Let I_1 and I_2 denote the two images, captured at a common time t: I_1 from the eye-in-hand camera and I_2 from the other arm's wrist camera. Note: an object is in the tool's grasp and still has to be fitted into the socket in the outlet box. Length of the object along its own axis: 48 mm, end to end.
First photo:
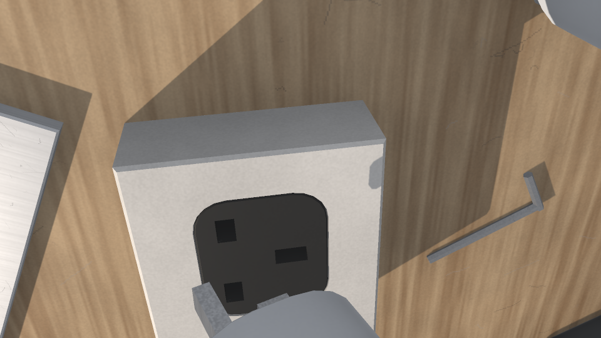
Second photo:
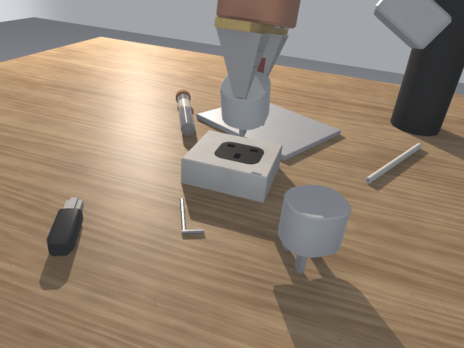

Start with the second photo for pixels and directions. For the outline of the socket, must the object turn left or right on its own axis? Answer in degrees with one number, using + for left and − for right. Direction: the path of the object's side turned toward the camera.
-2

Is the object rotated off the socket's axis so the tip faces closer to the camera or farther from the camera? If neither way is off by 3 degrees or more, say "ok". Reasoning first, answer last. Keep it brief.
If it were straight, the object would be seen about 67° from end-on
It's seen about 48° from end-on
Its rear end leans 67 - 48 = 19° closer to the camera, so its tip points farther from the camera
So: Farther

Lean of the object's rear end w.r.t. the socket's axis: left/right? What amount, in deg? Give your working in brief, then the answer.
Tip at [245, 128]
30 mm back along its center line: [245, 101]
If it were straight, that would be at [249, 96]
The difference has a component of 3.2 px left
At about 1.19 px/mm, that's 3.2 / 1.19 = 2.7 mm
Its rear end leans asin(2.7 / 30) = 5° that way, so its tip points right
So: Left, 5 degrees

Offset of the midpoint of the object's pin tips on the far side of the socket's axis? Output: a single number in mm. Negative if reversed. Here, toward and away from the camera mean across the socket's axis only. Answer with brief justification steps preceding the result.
The second photo: tip at [245, 128], socket at [239, 152]
The first photo: tip at [243, 314], socket at [264, 258]
Let g be the gap along the axis, d the offset away from the second photo's camera, and s the offset to the right in the second photo
s ≈ 3.2 mm
In the second photo it looks 21.6 mm out along the axis: 0.89 g + 0.45 d = 21.6
In the first photo it looks -7.0 mm across the axis (right is positive): -0.98 d - 0.19 s = -7.0
Solving: g = 21.0 mm, d = 6.5 mm
So: 6.5
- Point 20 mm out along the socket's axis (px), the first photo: [272, 312]
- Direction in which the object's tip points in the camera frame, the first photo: [-0.48, -0.46, 0.75]
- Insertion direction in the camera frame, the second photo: [-0.08, 0.86, 0.50]
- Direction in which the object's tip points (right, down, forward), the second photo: [0.03, 0.65, 0.75]
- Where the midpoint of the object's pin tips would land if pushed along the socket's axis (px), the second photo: [243, 149]
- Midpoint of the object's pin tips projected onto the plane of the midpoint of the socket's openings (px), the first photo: [238, 257]

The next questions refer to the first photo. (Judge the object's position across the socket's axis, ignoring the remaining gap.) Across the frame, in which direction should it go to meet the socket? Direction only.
right

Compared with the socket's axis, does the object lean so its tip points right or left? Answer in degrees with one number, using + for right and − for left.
-20
